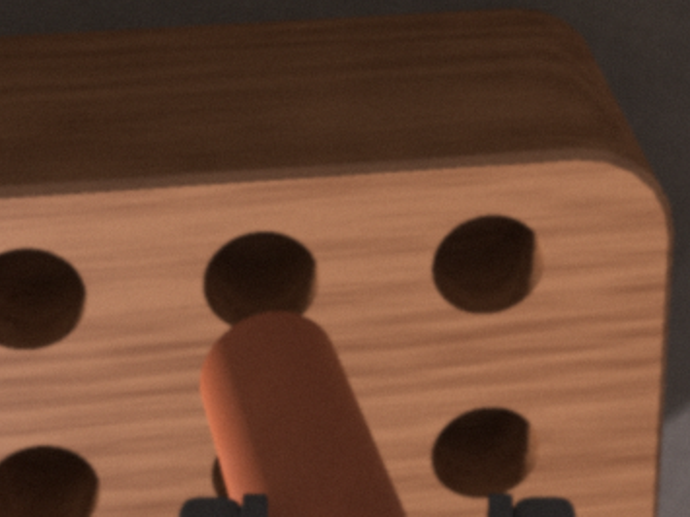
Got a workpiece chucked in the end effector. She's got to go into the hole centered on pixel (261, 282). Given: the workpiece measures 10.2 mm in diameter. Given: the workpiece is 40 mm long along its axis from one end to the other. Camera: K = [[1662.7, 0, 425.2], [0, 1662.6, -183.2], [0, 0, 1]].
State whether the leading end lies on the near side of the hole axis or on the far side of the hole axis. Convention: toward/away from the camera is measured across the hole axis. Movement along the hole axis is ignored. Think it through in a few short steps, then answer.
Leading end at [269, 373], hole at [261, 282]
Gap along the axis ≈ 26.3 mm
Pushed straight in, it lands at [255, 188]
Its miss has a component of 93.8 px to the near side
Scale that way ≈ 9.75 px/mm
Offset = 93.8 / 9.75 = 9.6 mm
Final answer: near side
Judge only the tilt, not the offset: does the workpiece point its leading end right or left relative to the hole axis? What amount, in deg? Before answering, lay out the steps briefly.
Leading end at [269, 373]
10 mm back along its center line: [298, 455]
If it were straight, that would be at [275, 465]
The difference has a component of 23.0 px right
At about 14.82 px/mm, that's 23.0 / 14.82 = 1.6 mm
Its back end leans asin(1.6 / 10) = 9° that way, so its leading end points left
Final answer: 9° left
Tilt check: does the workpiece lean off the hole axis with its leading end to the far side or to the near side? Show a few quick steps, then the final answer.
Leading end at [269, 373]
10 mm back along its center line: [298, 455]
If it were straight, that would be at [275, 465]
The difference has a component of 5.9 px to the near side
At about 12.19 px/mm, that's 5.9 / 12.19 = 0.5 mm
Its back end leans asin(0.5 / 10) = 3° that way, so its leading end points to the far side
Final answer: far side
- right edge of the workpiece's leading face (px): [336, 360]
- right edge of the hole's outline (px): [319, 276]
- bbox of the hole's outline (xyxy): [202, 231, 319, 331]
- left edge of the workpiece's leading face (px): [200, 387]
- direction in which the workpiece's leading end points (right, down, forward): [-0.28, -0.25, 0.93]
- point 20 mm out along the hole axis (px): [271, 426]
